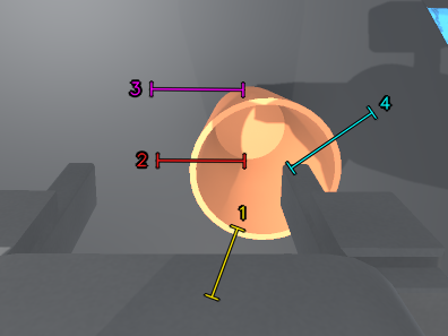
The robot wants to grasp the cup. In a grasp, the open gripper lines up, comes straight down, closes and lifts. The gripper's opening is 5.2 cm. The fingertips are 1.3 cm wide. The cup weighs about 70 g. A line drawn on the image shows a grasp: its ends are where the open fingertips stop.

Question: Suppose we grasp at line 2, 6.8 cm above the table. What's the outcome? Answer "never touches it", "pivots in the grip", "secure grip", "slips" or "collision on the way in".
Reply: secure grip
